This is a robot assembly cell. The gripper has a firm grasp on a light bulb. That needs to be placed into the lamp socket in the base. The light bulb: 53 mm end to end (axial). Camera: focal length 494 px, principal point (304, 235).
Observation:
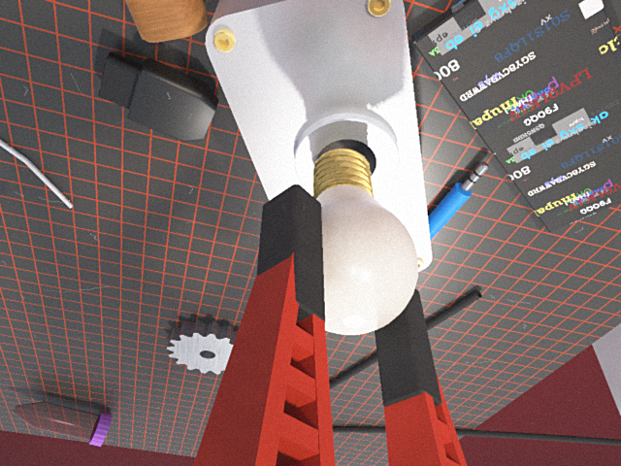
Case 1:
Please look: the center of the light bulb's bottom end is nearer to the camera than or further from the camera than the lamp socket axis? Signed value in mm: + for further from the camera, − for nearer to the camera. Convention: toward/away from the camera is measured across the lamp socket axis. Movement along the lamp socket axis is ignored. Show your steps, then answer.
Leading end at (341, 170), lamp socket at (346, 164)
Gap along the axis ≈ 1.9 mm
Pushed straight in, it lands at (340, 166)
Its miss has a component of 2.4 px further from the camera
Scale that way ≈ 2.68 px/mm
Offset = 2.4 / 2.68 = 0.9 mm
Answer: 0.9
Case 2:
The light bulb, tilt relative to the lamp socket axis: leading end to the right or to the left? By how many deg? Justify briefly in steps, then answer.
Leading end at (341, 170)
50 mm back along its center line: (352, 310)
If it were straight, that would be at (342, 315)
The difference has a component of 10.2 px to the right
At about 4.54 px/mm, that's 10.2 / 4.54 = 2.2 mm
Its back end leans asin(2.2 / 50) = 3° that way, so its leading end points to the left
Answer: left, 3°
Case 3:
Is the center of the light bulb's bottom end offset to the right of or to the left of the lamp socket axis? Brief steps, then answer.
Leading end at (341, 170), lamp socket at (346, 164)
Gap along the axis ≈ 1.9 mm
Pushed straight in, it lands at (340, 166)
Its miss has a component of 5.6 px to the left
Scale that way ≈ 3.42 px/mm
Offset = 5.6 / 3.42 = 1.6 mm
Answer: left
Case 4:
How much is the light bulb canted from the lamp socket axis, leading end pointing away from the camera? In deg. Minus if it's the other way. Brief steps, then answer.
Leading end at (341, 170)
50 mm back along its center line: (352, 310)
If it were straight, that would be at (342, 315)
The difference has a component of 3.9 px nearer to the camera
At about 2.57 px/mm, that's 3.9 / 2.57 = 1.5 mm
Its back end leans asin(1.5 / 50) = 2° that way, so its leading end points further from the camera
Answer: 2
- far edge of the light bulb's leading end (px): (341, 191)
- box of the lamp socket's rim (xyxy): [316, 139, 377, 186]
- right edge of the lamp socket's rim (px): (376, 163)
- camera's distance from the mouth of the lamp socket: 14.7 cm
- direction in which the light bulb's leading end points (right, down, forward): [0.00, -0.71, 0.71]
